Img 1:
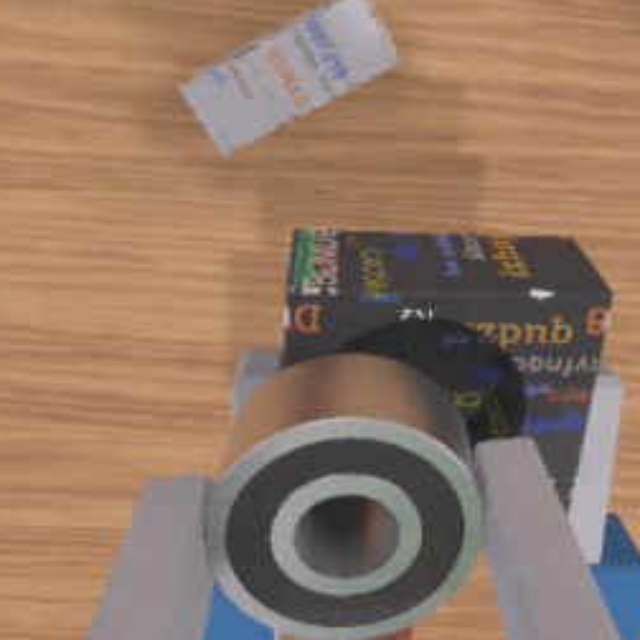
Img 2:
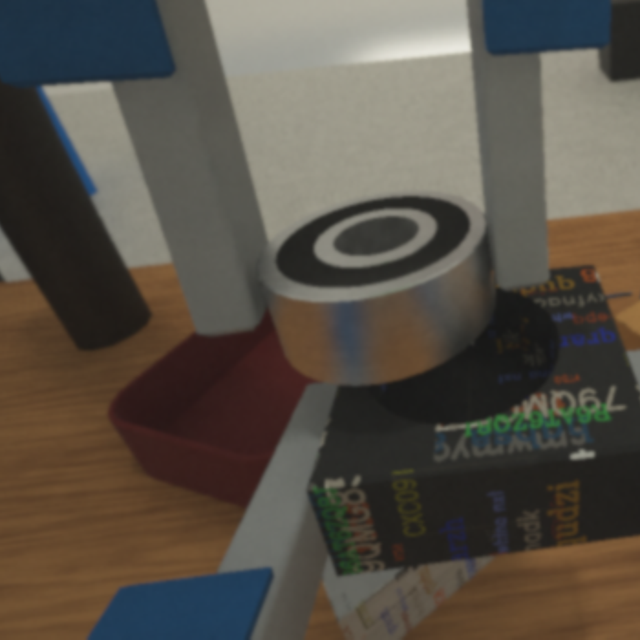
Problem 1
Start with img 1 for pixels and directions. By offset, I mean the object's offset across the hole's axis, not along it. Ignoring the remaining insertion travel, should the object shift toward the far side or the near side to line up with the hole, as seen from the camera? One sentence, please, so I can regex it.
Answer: It should shift toward the far side.
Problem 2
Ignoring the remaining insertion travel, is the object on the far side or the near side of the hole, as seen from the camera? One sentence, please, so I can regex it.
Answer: It is on the near side.
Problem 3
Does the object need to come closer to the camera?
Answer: No.
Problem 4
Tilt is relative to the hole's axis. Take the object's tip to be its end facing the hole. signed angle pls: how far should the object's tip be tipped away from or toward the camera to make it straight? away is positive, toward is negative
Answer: -3°
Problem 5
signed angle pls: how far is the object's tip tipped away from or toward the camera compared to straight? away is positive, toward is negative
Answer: +3°
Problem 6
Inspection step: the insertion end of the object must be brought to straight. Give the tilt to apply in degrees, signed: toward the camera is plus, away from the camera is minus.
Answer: 3°
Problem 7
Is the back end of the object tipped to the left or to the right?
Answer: left
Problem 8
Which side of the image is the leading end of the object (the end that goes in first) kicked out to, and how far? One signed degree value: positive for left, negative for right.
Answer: -2°
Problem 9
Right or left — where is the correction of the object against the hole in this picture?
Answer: Right
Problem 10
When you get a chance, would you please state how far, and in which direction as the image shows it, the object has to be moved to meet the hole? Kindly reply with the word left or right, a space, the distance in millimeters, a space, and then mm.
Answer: right 13.1 mm
